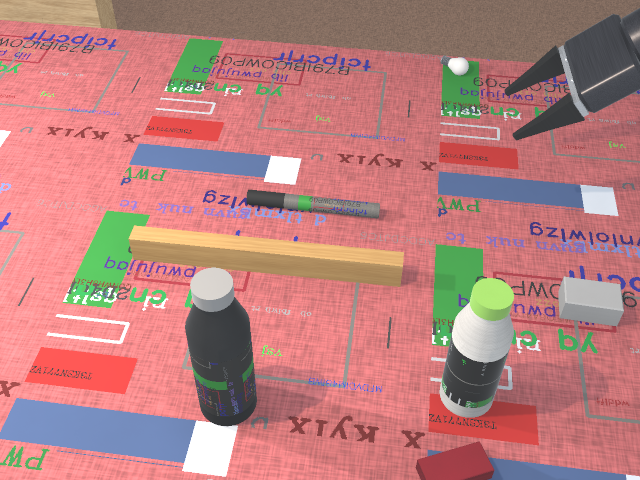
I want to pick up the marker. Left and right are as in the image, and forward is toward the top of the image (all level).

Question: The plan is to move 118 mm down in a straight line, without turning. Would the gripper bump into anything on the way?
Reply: Yes
